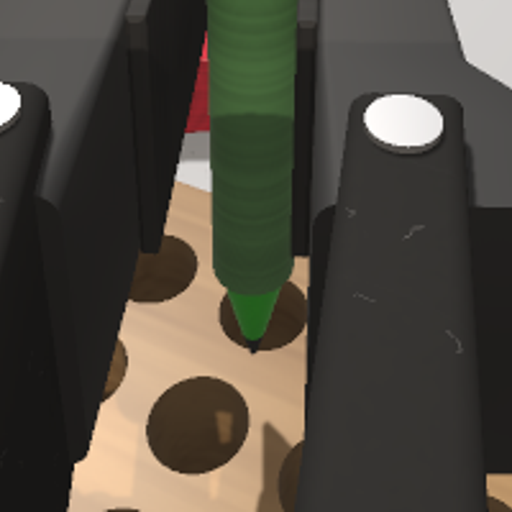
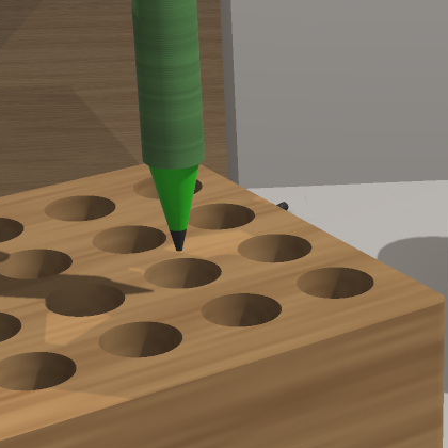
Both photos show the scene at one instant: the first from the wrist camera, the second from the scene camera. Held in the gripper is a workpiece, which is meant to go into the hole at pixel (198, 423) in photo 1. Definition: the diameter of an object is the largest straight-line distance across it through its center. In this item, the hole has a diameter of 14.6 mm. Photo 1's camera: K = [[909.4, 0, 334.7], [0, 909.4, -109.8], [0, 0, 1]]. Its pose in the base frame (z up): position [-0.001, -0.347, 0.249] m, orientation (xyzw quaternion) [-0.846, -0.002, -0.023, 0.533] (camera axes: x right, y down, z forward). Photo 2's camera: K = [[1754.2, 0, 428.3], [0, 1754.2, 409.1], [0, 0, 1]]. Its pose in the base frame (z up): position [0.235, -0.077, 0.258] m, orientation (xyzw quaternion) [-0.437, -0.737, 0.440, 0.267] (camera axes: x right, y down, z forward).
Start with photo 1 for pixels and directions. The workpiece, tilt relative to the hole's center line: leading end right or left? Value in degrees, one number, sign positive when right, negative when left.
0.0
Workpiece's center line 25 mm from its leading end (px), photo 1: (253, 221)
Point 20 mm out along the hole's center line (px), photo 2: (176, 173)
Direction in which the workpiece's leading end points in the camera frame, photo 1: [-0.04, 0.90, 0.43]
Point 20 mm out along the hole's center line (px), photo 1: (194, 325)
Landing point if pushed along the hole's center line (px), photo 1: (253, 390)
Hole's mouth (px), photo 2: (183, 273)

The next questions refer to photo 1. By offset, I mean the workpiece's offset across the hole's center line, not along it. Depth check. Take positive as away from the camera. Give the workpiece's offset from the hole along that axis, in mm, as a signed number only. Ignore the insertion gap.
+4.3
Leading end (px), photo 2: (179, 250)
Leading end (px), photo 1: (253, 350)

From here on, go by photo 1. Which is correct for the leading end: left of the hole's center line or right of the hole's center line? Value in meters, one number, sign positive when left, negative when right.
-0.0080

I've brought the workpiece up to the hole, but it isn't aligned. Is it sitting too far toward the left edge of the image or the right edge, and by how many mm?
The right edge, 8.0 mm
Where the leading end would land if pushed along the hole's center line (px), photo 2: (181, 292)
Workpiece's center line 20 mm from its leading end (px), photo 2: (172, 146)
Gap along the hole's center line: 0.0085 m
